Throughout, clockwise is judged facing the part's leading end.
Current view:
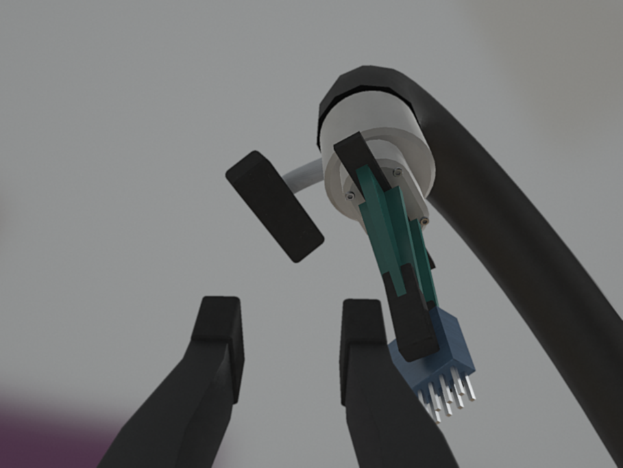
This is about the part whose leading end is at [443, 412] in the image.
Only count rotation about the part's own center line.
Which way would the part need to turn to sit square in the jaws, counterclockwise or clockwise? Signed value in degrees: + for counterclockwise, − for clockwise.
-22

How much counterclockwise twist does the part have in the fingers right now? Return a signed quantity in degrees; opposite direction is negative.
22
